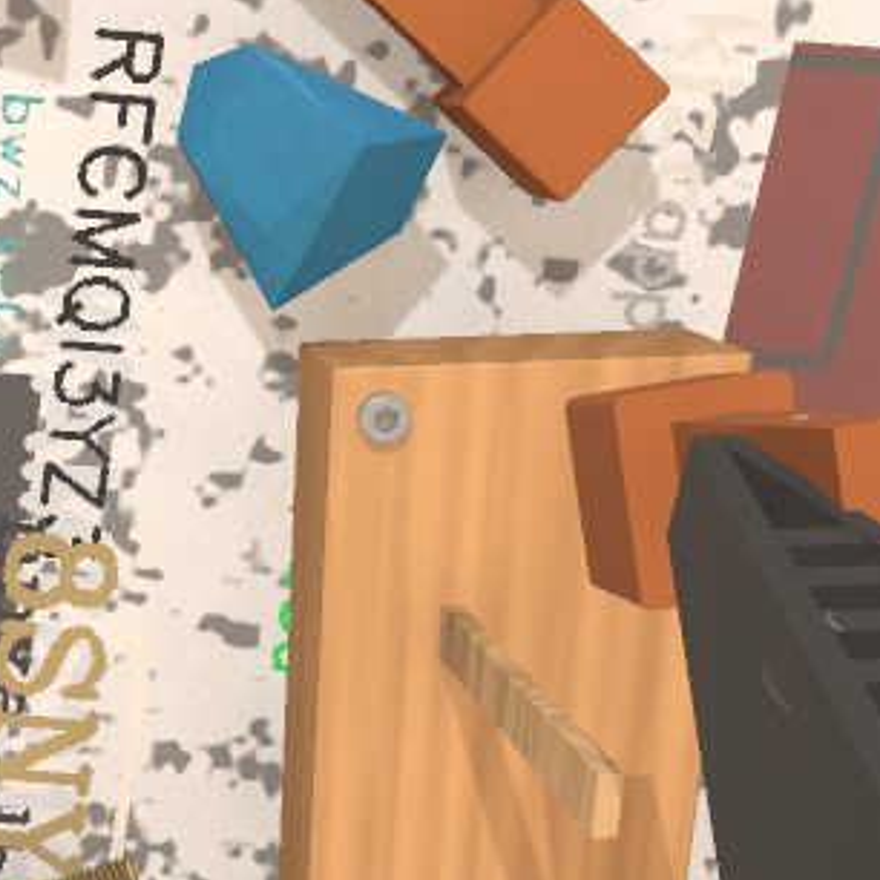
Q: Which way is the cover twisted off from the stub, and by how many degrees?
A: Counterclockwise, 9°
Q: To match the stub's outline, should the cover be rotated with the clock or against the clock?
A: with
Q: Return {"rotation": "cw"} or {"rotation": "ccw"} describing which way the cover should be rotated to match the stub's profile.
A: {"rotation": "cw"}
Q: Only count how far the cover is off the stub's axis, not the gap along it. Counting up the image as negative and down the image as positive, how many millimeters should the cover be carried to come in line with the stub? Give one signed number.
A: +30.5 mm
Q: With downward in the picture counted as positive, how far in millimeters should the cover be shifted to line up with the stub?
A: +30.5 mm
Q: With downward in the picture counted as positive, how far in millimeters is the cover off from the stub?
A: -30.5 mm
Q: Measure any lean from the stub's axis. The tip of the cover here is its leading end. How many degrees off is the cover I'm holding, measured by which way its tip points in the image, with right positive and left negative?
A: 9°
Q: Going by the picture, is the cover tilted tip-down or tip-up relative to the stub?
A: tip-down
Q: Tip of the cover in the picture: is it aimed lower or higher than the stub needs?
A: lower
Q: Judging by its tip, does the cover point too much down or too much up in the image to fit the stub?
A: down
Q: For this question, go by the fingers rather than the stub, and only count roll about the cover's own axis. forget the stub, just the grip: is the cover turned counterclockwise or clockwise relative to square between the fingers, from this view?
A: counterclockwise
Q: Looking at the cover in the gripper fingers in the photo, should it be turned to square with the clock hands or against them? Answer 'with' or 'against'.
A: with
